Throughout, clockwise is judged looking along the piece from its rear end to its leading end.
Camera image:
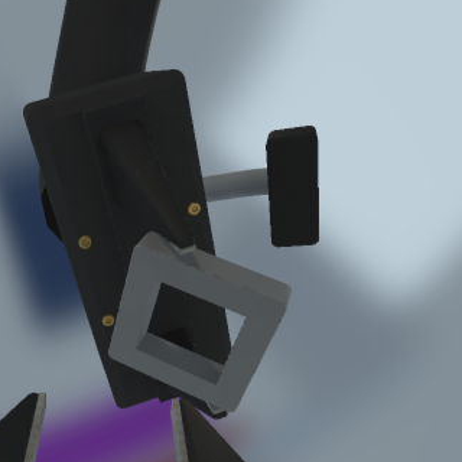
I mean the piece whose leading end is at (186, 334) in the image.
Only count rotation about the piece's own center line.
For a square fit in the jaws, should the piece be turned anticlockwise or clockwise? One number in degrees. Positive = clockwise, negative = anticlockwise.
27
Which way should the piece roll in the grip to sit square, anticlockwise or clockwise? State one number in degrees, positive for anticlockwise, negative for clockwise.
-27
